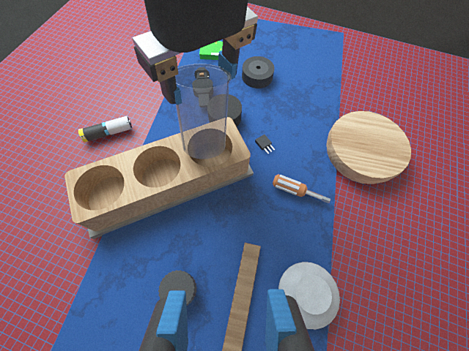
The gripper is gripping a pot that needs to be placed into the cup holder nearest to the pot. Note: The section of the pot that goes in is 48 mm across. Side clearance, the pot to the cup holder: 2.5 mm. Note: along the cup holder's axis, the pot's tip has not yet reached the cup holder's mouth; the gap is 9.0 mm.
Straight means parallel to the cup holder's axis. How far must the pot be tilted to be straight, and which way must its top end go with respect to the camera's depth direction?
21 degrees, top end toward the camera
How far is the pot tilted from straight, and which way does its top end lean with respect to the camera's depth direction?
21 degrees, top end away from the camera
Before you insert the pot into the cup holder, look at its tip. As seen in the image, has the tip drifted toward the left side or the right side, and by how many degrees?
The left side, 5 degrees
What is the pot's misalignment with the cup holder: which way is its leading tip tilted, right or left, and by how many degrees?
Left, 5 degrees
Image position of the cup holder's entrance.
[210, 146]
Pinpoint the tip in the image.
[204, 145]
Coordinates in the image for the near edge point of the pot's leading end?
[206, 158]
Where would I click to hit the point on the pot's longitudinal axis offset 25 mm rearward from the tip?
[203, 126]
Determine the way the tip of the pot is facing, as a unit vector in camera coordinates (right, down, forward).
[-0.05, 0.72, 0.69]
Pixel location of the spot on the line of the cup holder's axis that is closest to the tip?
[209, 142]
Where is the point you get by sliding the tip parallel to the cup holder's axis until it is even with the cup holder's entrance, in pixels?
[204, 149]
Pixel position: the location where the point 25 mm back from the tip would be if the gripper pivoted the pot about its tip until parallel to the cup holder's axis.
[202, 132]
